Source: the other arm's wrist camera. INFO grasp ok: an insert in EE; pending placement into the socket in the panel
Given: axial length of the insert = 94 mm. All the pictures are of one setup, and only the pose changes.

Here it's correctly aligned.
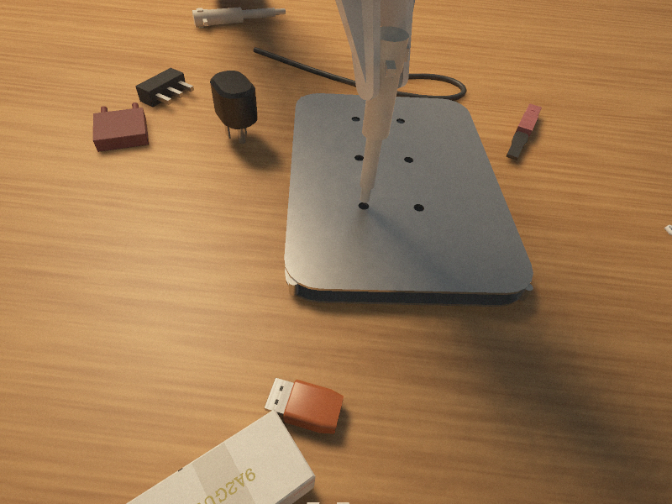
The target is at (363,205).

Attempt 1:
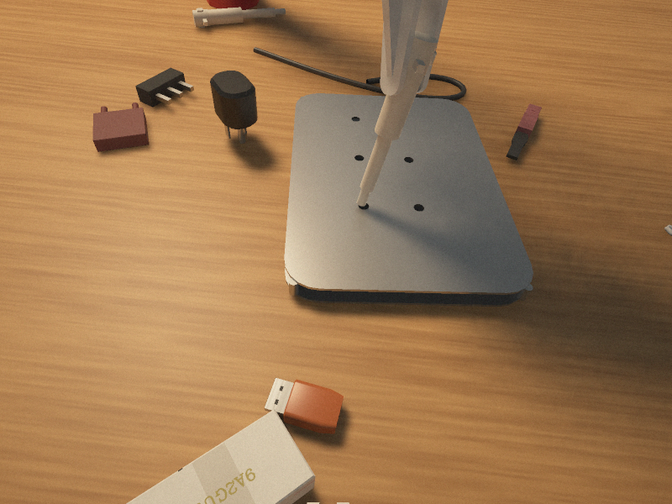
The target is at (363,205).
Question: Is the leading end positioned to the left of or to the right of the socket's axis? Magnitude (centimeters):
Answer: 0.18 cm left

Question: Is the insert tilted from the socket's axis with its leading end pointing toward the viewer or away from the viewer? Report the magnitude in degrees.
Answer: 10° toward

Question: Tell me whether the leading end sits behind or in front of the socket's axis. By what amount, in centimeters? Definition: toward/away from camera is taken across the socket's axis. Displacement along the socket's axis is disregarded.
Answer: 0.06 cm in front

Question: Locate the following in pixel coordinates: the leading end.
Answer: (361,203)

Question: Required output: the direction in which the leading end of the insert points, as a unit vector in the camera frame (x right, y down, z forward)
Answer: [-0.24, 0.72, 0.65]

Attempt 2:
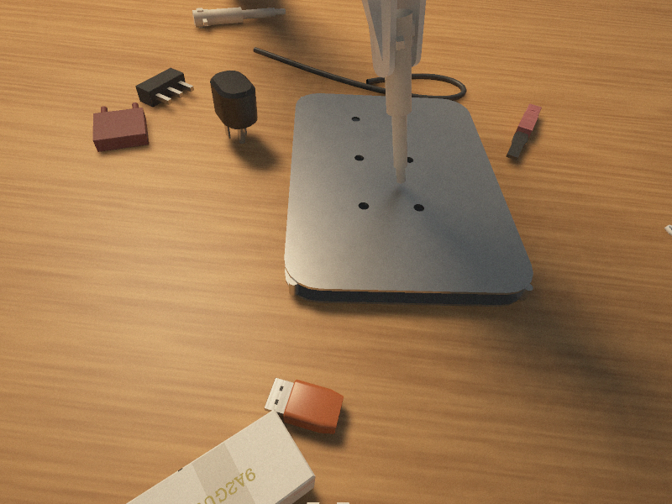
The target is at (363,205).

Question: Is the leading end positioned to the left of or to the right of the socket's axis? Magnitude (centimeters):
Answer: 1.92 cm right

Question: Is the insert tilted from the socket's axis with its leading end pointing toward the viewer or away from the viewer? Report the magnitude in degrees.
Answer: 4° toward

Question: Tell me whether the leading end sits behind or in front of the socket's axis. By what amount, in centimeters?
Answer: 2.37 cm behind

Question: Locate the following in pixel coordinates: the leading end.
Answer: (401,181)

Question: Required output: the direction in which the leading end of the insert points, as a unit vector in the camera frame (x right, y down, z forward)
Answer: [0.14, 0.72, 0.68]

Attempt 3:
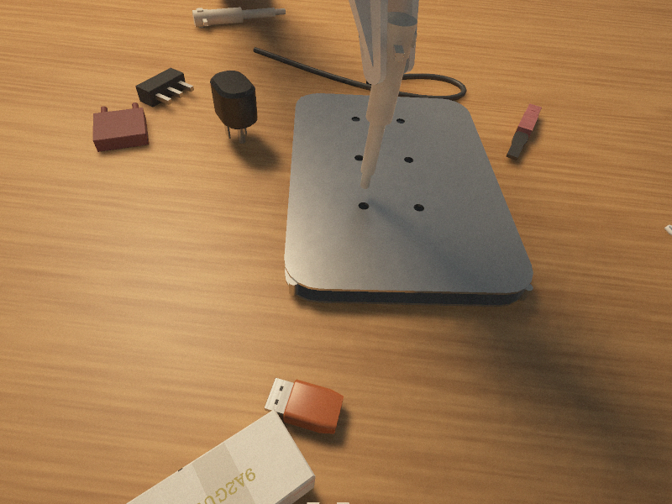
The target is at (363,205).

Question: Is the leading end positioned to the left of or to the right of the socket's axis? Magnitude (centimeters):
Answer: 0.13 cm left

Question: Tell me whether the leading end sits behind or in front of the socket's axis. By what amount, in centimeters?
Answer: 0.90 cm behind

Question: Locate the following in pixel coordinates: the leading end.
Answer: (364,185)

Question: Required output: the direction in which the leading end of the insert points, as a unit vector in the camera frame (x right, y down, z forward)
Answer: [-0.10, 0.64, 0.76]

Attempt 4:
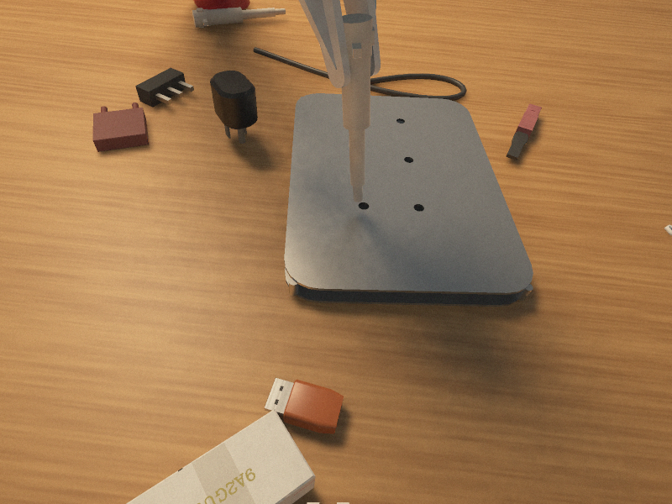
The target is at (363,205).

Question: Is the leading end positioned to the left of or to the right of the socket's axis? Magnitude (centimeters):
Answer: 0.38 cm left

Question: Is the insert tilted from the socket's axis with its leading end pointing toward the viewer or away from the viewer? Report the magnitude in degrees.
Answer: 6° toward

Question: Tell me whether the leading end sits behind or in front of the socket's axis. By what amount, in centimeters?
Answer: 0.46 cm in front

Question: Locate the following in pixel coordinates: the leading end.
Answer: (358,199)

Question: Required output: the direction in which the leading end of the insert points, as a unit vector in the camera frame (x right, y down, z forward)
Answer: [0.06, 0.73, 0.68]
